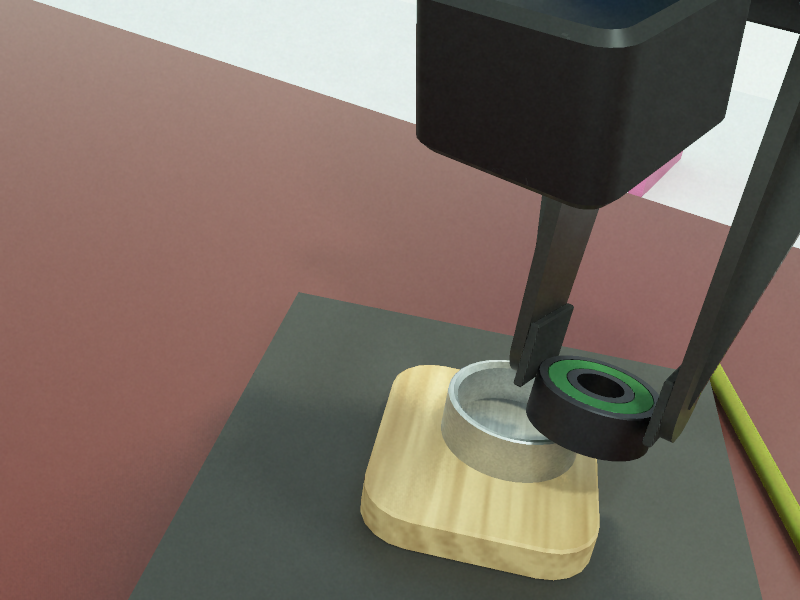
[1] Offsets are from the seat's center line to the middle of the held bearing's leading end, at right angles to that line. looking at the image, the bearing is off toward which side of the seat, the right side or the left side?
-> the right side

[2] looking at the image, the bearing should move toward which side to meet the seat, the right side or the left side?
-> the left side

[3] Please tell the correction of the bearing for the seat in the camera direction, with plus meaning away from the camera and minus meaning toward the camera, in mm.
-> +7.1 mm

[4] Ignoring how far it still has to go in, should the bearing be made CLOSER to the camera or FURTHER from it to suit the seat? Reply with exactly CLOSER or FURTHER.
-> FURTHER

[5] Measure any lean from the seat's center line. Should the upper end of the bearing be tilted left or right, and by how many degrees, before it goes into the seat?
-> Left, 2 degrees

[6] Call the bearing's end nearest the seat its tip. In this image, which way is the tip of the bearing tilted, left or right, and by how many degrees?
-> Left, 2 degrees

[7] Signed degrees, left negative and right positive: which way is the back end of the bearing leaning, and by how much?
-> +2°

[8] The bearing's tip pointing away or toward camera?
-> toward
